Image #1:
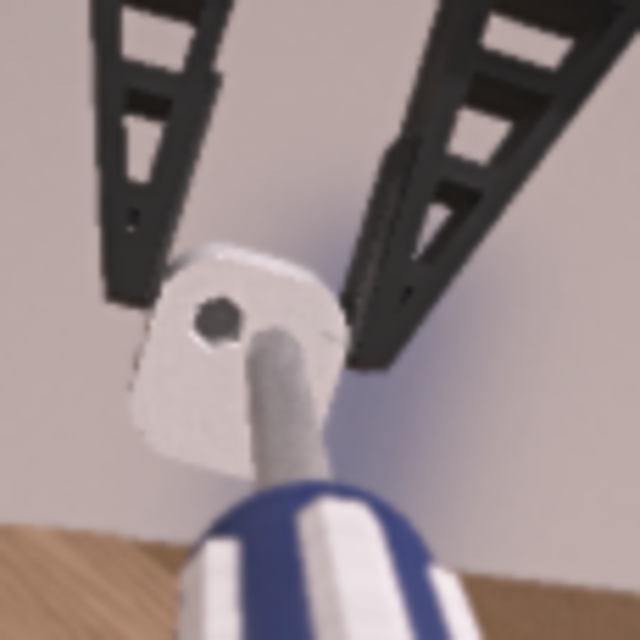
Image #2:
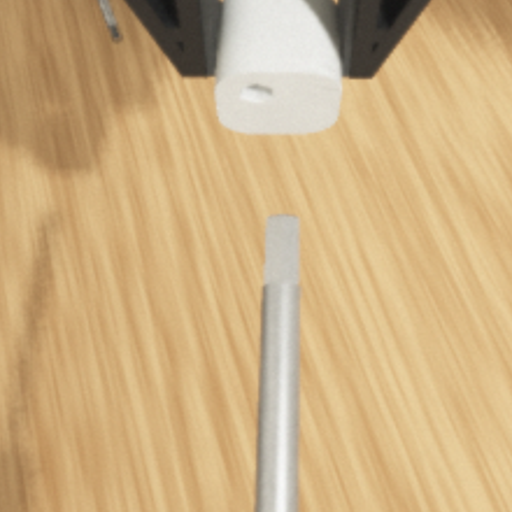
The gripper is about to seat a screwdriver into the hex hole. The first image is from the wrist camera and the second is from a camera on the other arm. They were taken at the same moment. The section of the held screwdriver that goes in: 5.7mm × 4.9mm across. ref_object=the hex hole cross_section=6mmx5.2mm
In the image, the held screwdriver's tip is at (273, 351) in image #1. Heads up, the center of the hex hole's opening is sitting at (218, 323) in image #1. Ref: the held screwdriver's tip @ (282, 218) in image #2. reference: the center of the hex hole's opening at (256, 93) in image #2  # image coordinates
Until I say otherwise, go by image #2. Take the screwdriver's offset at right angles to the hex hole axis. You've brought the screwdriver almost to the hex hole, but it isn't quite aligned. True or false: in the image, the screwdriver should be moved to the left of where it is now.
True

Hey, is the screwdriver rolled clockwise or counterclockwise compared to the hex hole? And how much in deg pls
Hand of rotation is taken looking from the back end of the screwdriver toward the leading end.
0°

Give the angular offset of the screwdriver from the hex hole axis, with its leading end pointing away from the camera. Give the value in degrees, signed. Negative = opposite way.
-3

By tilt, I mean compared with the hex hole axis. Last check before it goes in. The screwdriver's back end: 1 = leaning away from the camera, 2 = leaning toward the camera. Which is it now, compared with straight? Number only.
1

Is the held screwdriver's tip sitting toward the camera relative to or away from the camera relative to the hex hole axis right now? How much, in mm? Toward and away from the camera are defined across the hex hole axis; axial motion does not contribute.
Toward, 1.5 mm

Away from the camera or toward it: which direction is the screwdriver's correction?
Away from the camera.
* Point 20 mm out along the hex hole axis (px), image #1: (224, 350)
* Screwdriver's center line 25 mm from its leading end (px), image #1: (281, 407)
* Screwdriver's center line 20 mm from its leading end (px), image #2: (279, 362)
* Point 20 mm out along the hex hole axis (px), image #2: (253, 207)
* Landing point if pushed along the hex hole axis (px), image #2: (283, 89)
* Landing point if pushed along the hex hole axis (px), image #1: (261, 321)

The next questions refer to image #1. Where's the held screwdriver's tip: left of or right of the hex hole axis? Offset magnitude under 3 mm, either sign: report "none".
Right
